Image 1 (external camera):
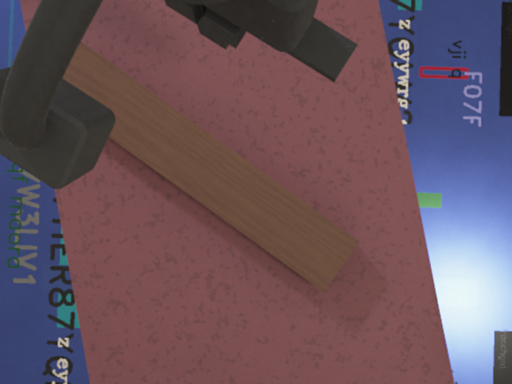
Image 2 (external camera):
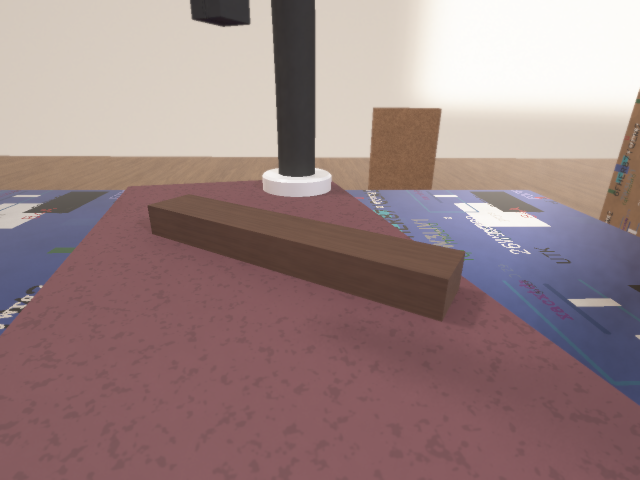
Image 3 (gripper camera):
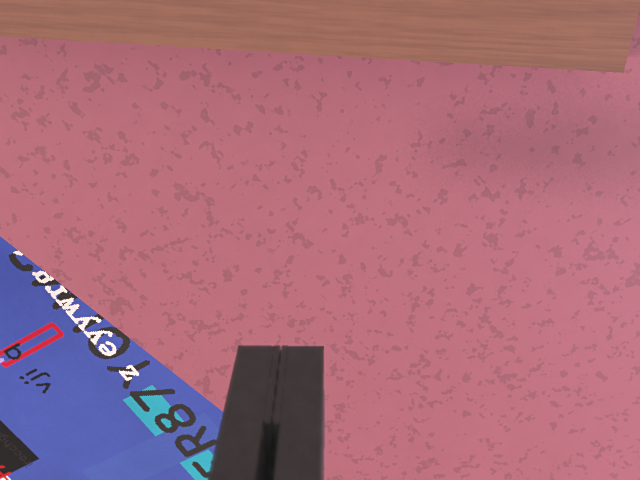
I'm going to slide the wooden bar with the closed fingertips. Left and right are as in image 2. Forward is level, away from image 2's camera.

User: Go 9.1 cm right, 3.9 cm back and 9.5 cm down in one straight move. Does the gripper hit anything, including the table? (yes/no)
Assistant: no
